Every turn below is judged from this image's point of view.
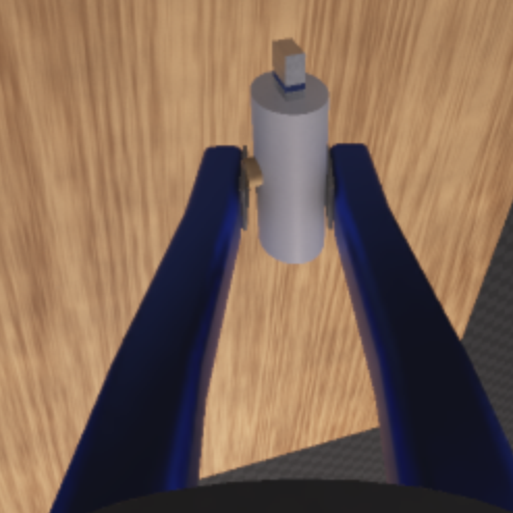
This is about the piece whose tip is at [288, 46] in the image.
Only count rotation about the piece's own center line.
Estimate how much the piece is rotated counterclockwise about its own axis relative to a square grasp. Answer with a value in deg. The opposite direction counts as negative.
19
